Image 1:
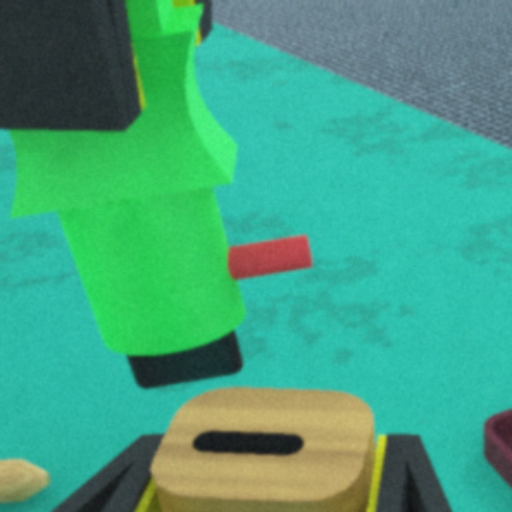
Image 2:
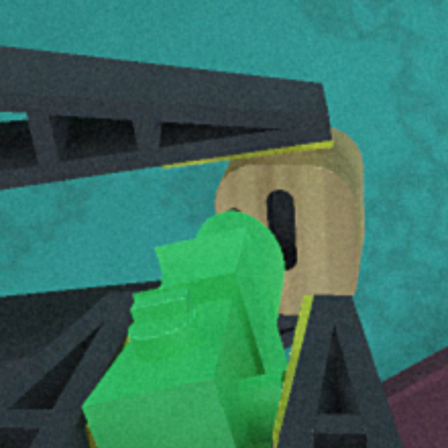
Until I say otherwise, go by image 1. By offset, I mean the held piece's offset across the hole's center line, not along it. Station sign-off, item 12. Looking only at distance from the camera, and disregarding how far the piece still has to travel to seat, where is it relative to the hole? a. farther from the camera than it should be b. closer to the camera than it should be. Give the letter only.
b
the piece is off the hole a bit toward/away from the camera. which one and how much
toward, 1.9 mm
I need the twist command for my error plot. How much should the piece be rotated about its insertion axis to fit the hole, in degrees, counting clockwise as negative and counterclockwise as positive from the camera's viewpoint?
-13°
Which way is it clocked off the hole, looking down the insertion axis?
Counterclockwise
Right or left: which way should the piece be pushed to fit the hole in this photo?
It should be pushed to the right.
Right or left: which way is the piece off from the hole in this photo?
It's off to the left.
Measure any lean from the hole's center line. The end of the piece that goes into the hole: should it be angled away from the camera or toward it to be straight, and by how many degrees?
Away from the camera, 6°
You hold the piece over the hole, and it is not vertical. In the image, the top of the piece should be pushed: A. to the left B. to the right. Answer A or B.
B
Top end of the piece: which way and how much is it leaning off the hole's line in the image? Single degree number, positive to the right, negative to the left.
-4°
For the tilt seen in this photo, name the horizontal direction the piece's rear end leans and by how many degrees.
Left, 4°
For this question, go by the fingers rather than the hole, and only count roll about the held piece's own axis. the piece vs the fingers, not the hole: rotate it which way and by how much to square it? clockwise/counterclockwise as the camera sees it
clockwise, 13°
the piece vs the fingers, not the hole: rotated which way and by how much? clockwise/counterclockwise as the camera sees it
counterclockwise, 13°
